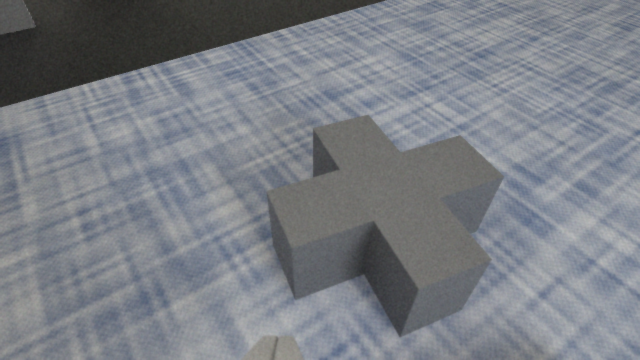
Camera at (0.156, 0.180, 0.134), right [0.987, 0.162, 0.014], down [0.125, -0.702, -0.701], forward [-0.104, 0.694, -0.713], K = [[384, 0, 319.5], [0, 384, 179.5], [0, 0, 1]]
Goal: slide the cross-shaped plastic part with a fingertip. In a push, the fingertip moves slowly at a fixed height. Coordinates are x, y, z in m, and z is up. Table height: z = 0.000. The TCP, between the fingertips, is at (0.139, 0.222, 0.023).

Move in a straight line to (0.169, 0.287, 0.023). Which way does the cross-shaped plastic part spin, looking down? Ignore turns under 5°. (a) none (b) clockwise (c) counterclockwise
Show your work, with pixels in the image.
The push goes from (278, 341) to (393, 191).
In the image, it goes mostly up.
The center of mass is at (382, 213). Projected to the push's height, it's at (384, 202).
The push's line passes through the center of mass.
Pushing up, through the center of mass, slides it with almost no turn.
Answer: a

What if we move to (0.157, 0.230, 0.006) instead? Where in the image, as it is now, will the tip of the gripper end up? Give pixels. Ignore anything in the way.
(342, 347)

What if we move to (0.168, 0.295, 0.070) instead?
(411, 75)

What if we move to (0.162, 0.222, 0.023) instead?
(359, 355)

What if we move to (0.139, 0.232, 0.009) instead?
(288, 329)
